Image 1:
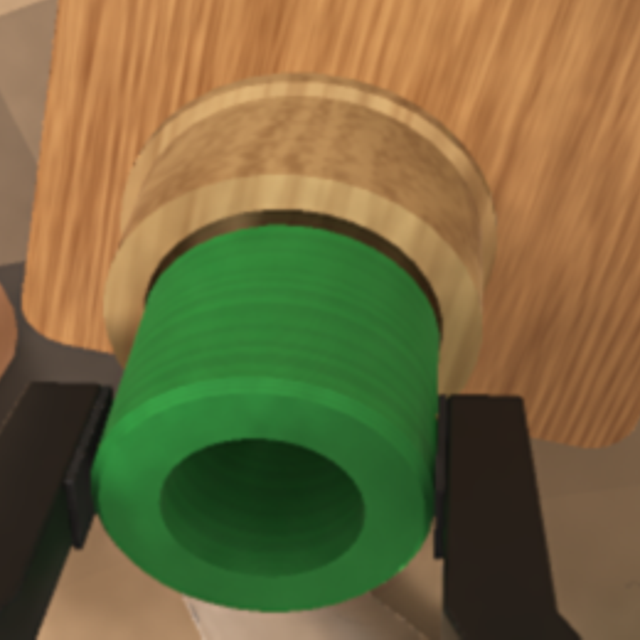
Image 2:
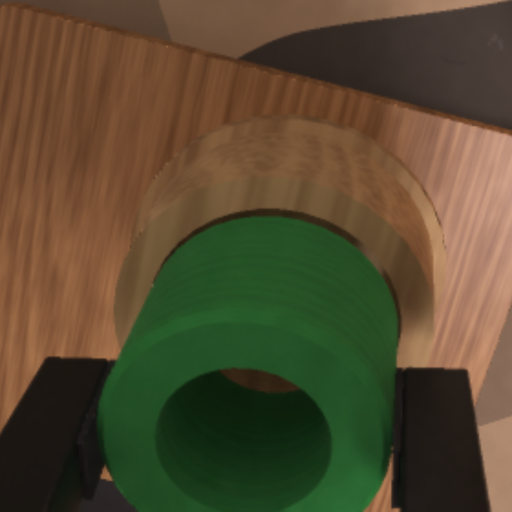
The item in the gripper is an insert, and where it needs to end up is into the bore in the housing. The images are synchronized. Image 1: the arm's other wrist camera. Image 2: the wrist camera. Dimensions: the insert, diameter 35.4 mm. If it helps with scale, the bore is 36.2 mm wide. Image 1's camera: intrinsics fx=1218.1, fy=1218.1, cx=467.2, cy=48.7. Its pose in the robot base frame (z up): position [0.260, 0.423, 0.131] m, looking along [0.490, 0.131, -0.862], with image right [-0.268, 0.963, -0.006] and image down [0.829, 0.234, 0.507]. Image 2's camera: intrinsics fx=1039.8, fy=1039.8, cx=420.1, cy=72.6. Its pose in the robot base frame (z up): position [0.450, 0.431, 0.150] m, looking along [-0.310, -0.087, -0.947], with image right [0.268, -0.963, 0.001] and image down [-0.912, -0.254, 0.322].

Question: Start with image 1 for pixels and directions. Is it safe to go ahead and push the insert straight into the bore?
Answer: Yes. It's lined up and straight, so slide it straight in.
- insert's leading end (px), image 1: (291, 342)
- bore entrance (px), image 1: (293, 327)
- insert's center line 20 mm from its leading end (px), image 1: (268, 477)
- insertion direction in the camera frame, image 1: [0.01, -0.51, 0.86]
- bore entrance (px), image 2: (274, 323)
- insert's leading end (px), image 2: (272, 329)
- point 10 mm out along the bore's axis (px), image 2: (264, 364)
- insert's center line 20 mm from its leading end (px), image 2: (249, 420)
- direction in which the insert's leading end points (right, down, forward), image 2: [0.01, -0.33, 0.95]
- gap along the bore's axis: 2.2 mm
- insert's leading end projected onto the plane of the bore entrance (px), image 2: (274, 320)
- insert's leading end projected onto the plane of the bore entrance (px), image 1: (293, 329)
